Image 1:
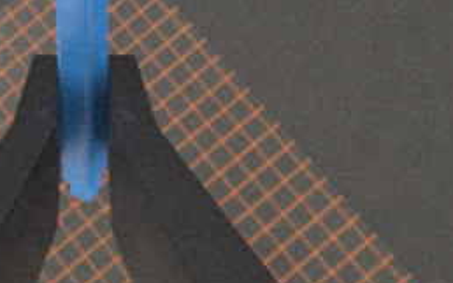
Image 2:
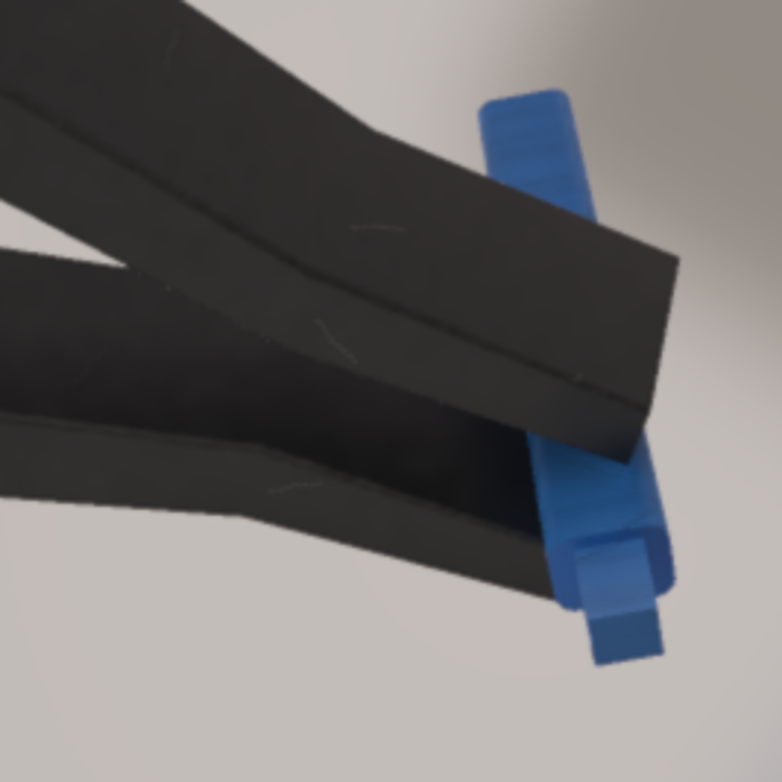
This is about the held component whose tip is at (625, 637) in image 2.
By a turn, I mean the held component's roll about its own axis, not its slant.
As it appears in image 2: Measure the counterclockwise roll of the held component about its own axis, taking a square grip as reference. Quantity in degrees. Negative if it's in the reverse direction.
+25
